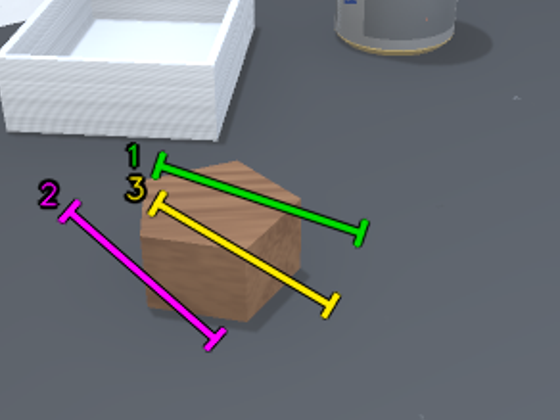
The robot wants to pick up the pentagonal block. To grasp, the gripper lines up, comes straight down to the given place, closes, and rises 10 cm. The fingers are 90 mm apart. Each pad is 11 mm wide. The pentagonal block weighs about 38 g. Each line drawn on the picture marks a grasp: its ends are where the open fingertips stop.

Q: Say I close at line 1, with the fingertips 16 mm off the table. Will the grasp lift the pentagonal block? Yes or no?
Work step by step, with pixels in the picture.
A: Open fingertips: (159, 165) and (361, 233)
Way in: clear.
The fingers overlap it by 14 mm from their tips.
They only catch its edge, so the first finger pushes it aside.
Answer: No
